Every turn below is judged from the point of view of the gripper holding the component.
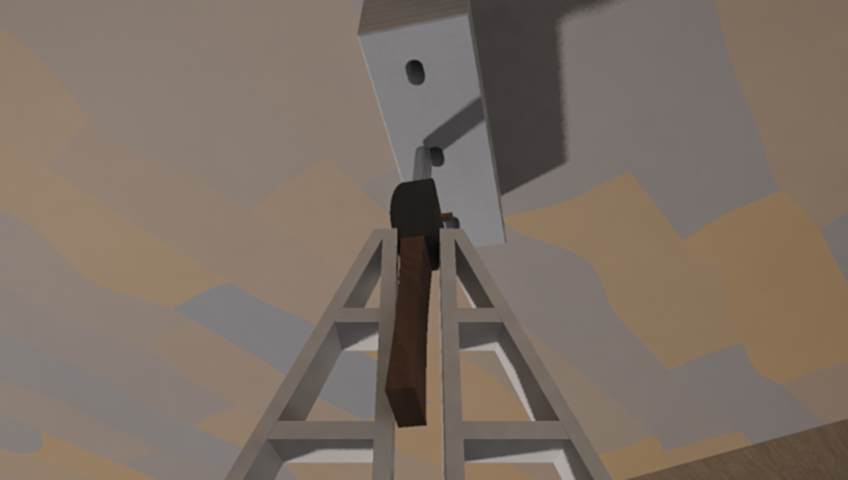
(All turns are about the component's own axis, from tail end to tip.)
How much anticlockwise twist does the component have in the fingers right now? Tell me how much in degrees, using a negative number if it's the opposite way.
+11
